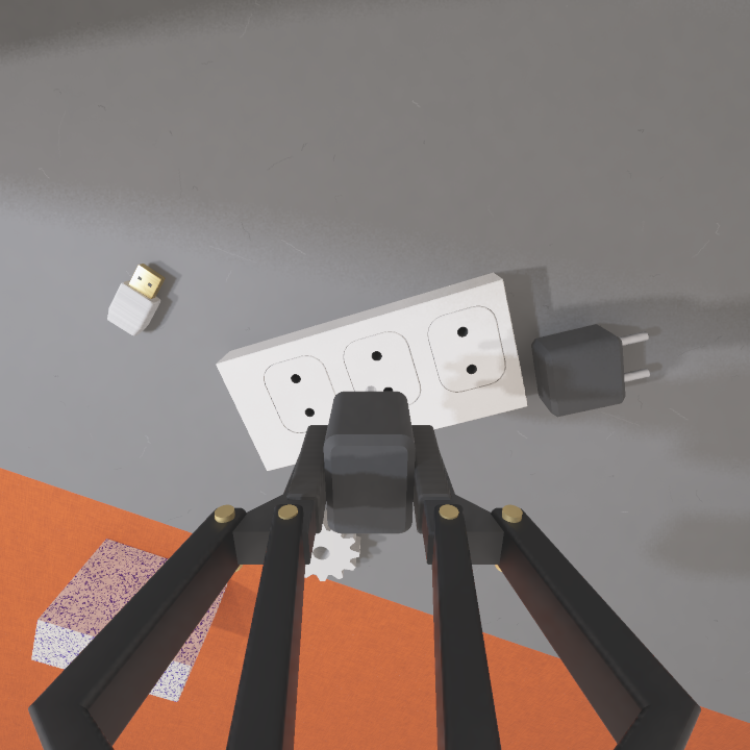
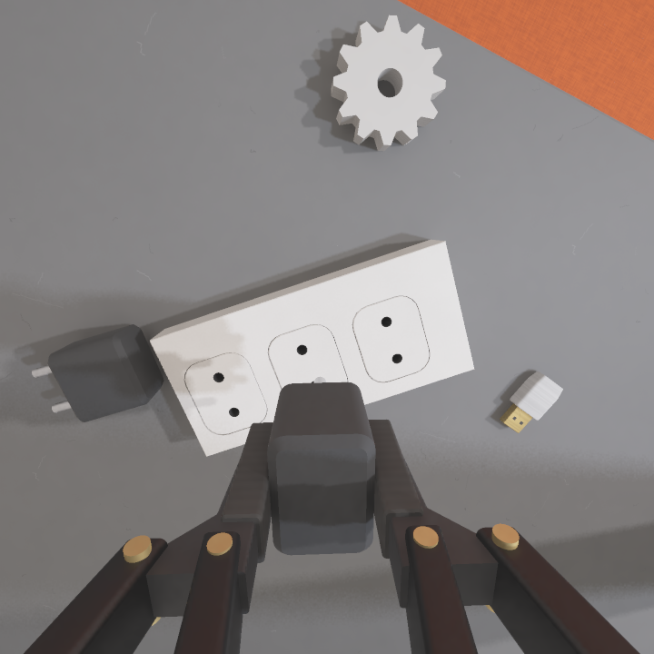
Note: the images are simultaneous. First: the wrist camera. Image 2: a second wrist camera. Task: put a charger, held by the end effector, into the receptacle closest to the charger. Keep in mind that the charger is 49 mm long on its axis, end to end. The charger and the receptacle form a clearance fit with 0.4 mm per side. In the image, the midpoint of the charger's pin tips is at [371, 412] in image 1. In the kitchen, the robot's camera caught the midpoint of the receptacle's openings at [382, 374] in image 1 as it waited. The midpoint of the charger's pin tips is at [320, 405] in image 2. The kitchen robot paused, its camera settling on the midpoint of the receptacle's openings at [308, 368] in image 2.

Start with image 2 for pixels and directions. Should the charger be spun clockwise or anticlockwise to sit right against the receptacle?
anticlockwise
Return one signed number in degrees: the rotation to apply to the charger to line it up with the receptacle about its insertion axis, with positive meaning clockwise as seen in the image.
-17
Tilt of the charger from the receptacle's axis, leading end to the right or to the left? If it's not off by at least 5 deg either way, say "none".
none
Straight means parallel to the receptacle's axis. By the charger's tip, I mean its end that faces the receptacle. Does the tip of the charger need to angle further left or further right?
Further left
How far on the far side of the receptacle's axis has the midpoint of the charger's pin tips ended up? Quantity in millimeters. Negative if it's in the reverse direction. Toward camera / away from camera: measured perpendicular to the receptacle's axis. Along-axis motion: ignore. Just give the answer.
0
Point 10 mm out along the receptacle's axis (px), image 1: [382, 382]
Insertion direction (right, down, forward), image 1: [0.04, -0.38, 0.92]
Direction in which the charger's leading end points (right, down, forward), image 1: [0.00, -0.37, 0.93]
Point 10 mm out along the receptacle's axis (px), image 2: [309, 376]
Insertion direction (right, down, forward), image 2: [-0.06, -0.27, 0.96]
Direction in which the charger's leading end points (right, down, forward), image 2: [-0.03, -0.27, 0.96]
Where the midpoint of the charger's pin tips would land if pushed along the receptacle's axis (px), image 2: [316, 366]
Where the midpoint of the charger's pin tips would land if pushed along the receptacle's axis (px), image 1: [374, 375]
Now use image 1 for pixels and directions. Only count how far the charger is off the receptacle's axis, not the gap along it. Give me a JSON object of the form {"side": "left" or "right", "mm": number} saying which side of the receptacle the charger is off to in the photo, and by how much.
{"side": "left", "mm": 4}
